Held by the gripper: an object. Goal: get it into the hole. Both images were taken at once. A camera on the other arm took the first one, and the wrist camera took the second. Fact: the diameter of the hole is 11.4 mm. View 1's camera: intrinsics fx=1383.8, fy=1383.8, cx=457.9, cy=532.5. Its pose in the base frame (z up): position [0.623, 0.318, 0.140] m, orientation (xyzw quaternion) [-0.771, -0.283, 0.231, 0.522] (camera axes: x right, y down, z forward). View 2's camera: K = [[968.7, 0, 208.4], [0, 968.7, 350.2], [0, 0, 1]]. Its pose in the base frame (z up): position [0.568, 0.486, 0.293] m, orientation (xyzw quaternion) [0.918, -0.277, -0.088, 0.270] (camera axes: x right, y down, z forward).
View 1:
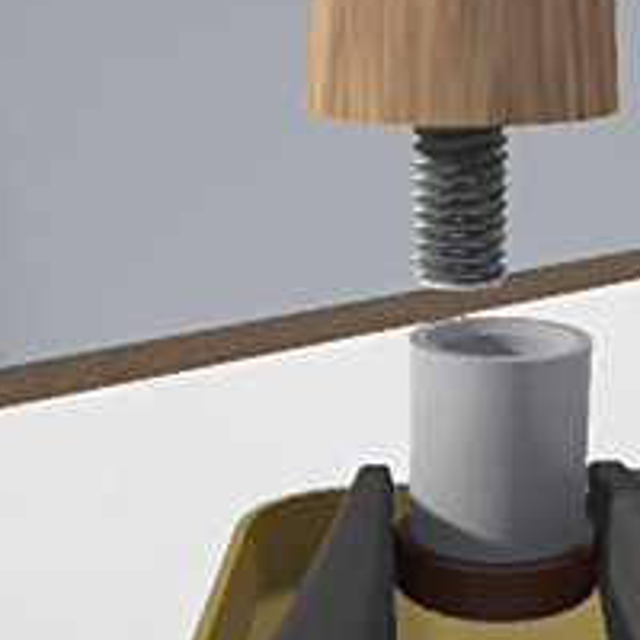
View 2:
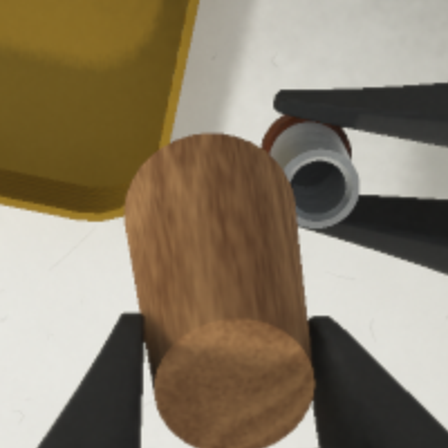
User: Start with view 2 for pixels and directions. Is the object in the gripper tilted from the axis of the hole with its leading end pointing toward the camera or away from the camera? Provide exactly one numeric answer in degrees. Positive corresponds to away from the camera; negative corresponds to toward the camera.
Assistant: -1

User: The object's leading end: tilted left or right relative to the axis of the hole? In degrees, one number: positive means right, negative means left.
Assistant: -1

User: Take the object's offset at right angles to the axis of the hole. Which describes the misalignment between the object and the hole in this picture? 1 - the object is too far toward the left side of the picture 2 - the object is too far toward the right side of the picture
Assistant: 1

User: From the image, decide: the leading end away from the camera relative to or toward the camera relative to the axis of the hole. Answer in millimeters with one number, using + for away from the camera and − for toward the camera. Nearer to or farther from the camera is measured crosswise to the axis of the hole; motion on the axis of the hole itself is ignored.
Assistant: -7.2
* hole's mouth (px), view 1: [500, 337]
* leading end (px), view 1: [460, 280]
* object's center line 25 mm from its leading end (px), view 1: [461, 26]
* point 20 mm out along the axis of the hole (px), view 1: [505, 105]
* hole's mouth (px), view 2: [318, 189]
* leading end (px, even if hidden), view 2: [205, 183]
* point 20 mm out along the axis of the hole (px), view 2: [332, 228]
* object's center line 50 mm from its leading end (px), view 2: [221, 297]
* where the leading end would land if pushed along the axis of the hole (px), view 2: [205, 182]
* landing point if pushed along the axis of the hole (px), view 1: [460, 284]
